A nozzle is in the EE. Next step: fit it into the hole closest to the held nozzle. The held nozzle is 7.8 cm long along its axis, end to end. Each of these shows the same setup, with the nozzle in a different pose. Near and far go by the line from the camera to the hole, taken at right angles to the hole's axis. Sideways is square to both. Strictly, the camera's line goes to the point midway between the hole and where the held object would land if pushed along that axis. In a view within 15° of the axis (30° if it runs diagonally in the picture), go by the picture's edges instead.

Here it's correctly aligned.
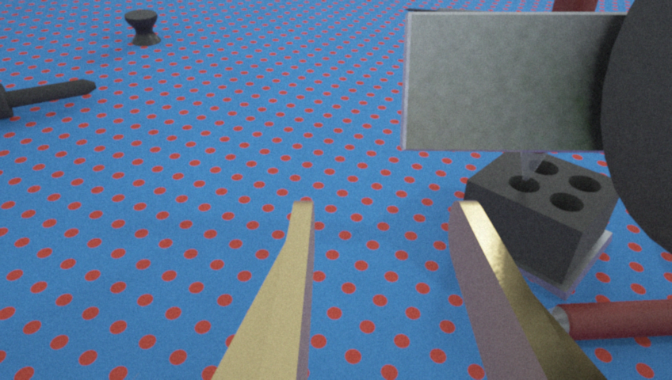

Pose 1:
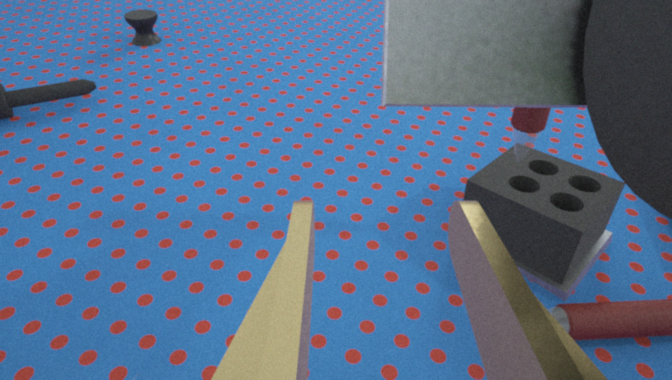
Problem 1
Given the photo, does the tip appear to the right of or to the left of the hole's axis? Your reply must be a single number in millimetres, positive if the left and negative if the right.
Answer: 4.7
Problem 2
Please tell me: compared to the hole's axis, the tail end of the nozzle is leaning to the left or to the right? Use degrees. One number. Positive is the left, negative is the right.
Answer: 0
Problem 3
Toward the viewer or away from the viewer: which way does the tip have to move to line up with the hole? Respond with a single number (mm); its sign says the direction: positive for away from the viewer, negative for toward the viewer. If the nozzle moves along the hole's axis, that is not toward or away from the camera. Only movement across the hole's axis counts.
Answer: -1.3
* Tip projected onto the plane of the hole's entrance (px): (513, 179)

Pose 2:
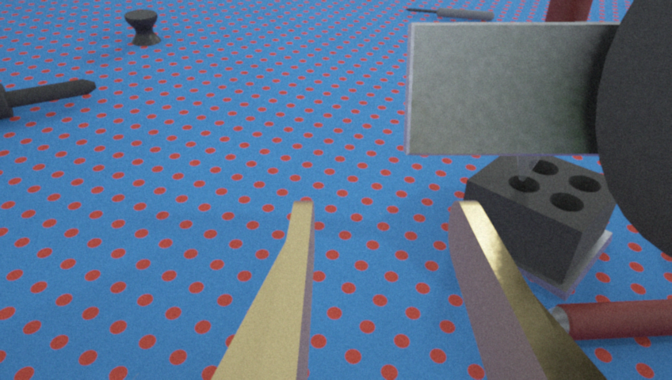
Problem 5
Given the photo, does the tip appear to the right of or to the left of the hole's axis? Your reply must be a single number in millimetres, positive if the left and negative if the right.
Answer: 1.5
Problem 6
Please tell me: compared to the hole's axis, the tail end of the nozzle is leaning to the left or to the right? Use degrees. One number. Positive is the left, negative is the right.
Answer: 0
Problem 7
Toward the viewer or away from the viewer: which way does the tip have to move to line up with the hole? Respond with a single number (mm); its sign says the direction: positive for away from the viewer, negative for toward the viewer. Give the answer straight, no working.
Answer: -3.0
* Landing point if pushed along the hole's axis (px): (521, 179)
